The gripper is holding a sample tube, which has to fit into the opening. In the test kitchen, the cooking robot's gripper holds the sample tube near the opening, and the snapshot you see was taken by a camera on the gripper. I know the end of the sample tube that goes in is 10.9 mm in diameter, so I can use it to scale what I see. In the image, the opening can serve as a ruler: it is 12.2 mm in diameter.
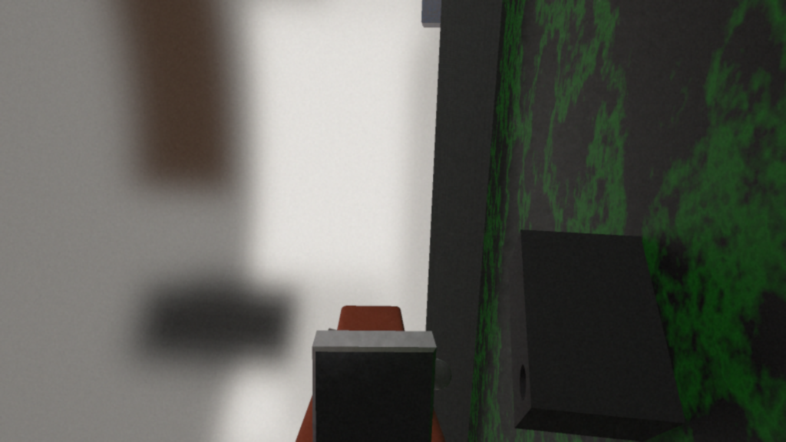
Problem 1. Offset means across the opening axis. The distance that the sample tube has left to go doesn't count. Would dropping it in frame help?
No
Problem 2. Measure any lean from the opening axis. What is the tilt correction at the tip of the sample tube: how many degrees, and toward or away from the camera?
9° toward the camera
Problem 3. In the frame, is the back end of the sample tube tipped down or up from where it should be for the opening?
up
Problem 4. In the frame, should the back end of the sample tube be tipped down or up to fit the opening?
down
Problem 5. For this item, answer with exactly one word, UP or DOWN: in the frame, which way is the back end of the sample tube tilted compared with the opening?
UP
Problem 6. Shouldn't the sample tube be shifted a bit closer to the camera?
Yes
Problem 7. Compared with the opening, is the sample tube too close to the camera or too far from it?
Too far
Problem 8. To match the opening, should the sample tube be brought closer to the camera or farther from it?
Closer
